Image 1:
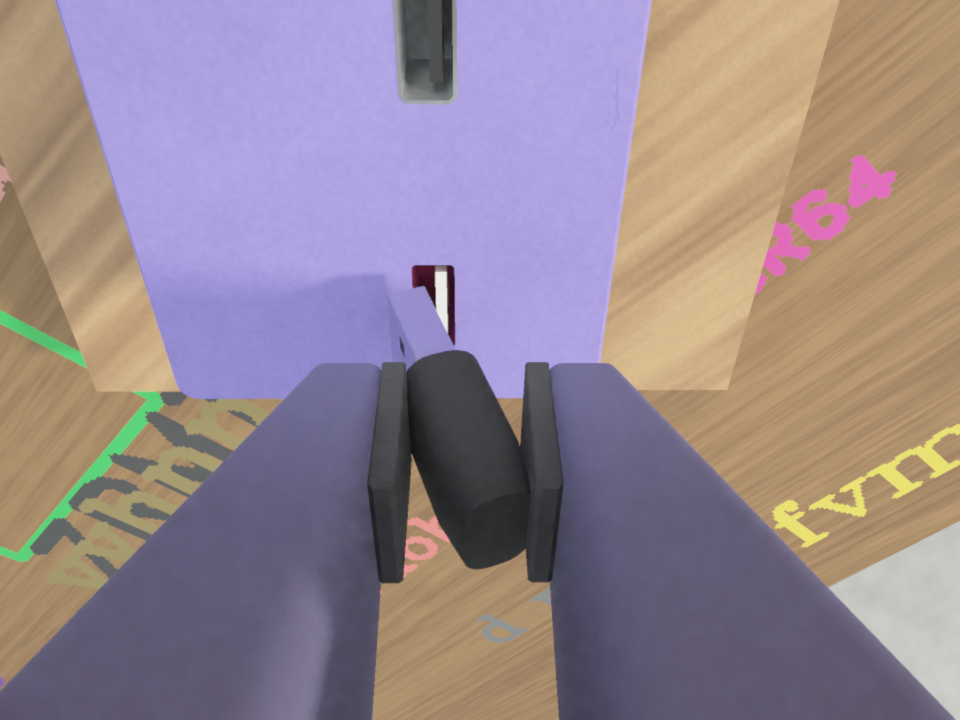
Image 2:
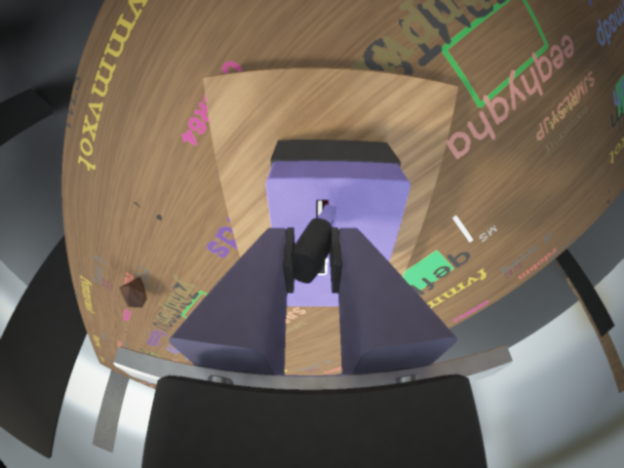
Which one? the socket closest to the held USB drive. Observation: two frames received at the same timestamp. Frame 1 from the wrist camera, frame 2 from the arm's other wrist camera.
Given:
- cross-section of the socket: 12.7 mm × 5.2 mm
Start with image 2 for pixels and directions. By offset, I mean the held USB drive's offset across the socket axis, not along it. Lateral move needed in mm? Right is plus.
-3 mm

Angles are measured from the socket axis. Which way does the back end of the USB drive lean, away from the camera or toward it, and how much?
Toward the camera, 8 degrees.

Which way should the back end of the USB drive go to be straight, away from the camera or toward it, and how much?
Away from the camera, 8 degrees.

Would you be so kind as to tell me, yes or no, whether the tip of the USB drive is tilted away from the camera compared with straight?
Yes

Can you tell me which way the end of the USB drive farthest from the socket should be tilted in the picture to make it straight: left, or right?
Right
